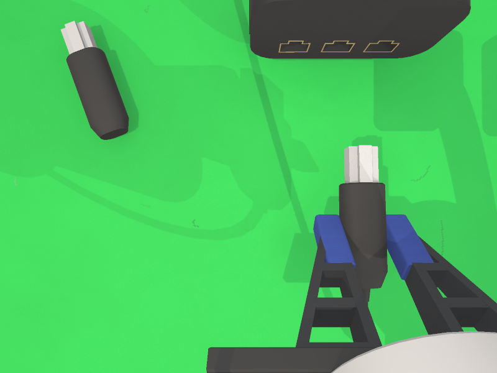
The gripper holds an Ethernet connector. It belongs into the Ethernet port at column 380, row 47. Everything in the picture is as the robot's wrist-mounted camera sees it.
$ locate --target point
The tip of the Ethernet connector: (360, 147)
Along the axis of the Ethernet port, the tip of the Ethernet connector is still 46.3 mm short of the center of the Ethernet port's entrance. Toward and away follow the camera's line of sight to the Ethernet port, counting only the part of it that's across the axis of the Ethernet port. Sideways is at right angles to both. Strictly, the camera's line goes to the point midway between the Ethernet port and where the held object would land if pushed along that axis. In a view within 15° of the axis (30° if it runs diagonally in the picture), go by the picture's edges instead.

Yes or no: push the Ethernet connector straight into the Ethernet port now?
No. Move the Ethernet connector 9.0 mm to the right and 12.5 mm further from the camera. Then slide it straight in.

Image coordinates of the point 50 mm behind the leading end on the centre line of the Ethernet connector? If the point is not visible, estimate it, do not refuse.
(363, 270)

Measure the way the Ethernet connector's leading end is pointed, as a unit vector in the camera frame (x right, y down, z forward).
[0.00, -1.00, 0.07]

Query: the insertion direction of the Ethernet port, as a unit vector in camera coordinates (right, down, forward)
[0.00, -1.00, 0.06]

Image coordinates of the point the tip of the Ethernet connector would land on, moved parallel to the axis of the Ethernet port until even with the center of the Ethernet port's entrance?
(358, 38)

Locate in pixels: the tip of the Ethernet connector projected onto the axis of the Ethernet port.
(383, 150)

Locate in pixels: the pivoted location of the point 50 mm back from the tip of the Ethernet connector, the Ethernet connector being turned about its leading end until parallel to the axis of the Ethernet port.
(362, 270)
